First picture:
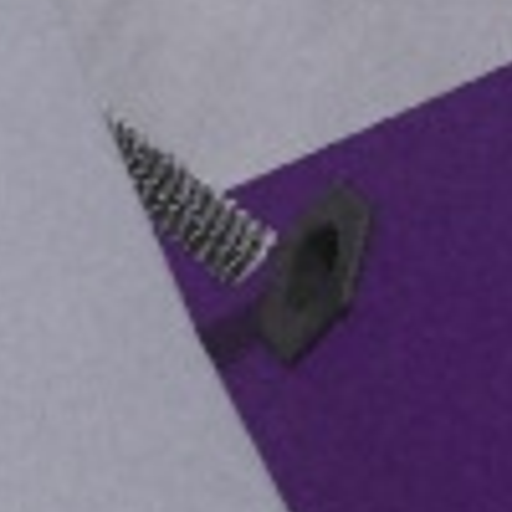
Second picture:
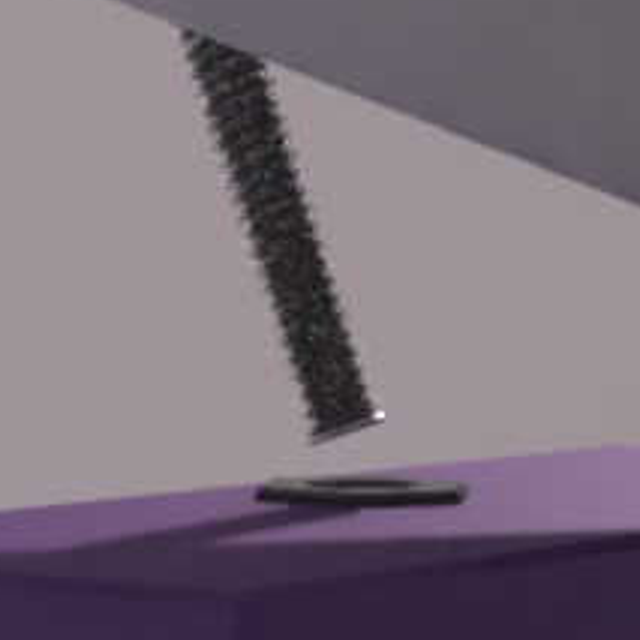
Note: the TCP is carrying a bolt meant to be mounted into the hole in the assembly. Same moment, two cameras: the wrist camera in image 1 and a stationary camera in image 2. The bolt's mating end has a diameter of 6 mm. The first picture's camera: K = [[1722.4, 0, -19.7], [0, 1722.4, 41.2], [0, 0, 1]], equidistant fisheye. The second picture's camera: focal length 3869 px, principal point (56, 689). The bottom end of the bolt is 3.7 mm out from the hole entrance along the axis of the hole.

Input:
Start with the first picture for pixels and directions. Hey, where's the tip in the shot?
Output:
(255, 261)
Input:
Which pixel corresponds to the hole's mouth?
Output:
(308, 269)
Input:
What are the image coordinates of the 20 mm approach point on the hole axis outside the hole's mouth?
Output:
(97, 172)
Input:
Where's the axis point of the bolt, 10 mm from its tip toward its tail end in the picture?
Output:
(160, 187)
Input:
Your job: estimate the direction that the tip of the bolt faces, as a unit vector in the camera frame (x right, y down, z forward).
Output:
[0.79, 0.61, -0.04]
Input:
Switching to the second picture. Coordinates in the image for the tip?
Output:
(347, 434)
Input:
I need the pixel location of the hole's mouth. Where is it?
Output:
(361, 483)
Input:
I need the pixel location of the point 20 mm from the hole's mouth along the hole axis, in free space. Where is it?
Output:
(365, 198)
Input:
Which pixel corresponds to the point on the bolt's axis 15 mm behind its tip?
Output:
(281, 229)
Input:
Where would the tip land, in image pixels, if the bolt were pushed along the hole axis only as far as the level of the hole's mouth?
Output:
(346, 486)
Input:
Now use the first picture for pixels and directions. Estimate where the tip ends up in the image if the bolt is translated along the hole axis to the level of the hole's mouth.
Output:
(292, 278)
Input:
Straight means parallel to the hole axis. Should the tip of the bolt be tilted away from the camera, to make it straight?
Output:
Yes
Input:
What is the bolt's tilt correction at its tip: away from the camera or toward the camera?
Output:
The tip needs 14° away from the camera.
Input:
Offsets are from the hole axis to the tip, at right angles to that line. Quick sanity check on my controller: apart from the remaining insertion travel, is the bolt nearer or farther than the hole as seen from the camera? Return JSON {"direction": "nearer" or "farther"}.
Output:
{"direction": "farther"}
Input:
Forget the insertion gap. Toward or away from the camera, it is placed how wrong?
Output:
Too far away from the camera
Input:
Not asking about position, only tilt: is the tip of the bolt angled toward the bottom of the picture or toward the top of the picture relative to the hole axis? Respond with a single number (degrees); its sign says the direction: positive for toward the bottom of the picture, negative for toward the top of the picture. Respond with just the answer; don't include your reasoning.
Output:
13
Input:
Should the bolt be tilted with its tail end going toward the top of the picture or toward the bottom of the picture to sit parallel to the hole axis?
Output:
Down
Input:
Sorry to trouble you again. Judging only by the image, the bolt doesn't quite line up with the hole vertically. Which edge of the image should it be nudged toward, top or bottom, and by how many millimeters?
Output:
Top, 1.3 mm
